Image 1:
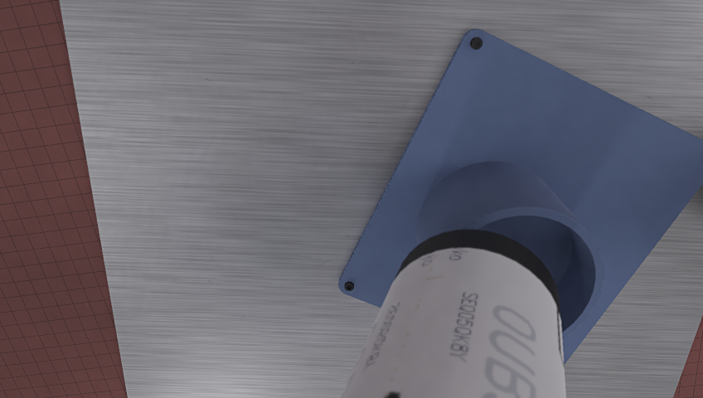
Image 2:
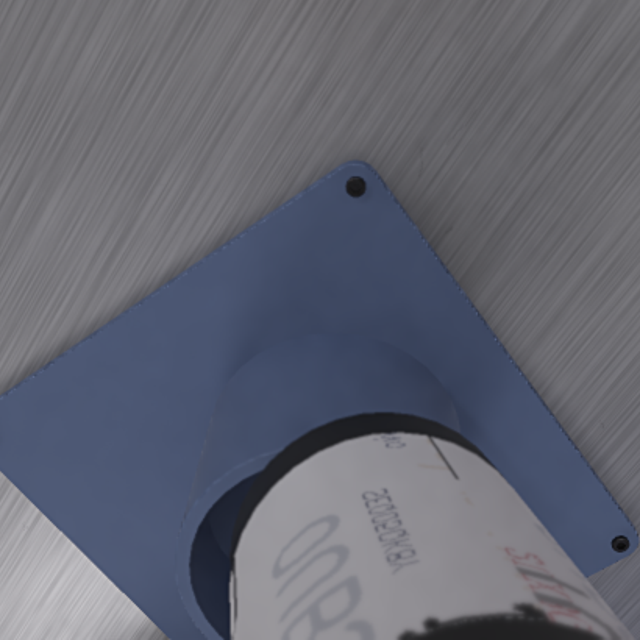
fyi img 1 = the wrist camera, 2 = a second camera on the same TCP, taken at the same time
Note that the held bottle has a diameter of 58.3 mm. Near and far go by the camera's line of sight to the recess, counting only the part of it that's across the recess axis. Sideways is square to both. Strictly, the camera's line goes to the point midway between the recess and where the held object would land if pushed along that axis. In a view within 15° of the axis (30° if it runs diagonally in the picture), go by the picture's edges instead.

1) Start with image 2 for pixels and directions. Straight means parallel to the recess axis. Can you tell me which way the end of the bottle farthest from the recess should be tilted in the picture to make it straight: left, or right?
Left
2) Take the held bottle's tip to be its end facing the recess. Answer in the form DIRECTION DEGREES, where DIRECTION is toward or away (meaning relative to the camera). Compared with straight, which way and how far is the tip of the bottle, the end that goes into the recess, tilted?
away 15.3
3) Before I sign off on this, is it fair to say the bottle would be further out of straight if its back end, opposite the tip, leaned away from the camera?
No
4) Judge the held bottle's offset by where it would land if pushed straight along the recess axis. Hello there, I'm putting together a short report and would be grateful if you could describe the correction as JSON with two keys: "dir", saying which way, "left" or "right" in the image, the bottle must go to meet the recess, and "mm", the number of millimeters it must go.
{"dir": "left", "mm": 10.0}
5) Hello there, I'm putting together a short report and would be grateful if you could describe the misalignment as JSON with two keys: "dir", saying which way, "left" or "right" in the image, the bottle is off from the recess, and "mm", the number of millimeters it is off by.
{"dir": "right", "mm": 10.0}
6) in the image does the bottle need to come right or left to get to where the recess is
left
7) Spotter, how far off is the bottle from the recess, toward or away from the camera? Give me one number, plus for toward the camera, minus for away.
+15.6 mm
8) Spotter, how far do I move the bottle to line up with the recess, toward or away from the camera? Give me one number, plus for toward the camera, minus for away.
-15.6 mm
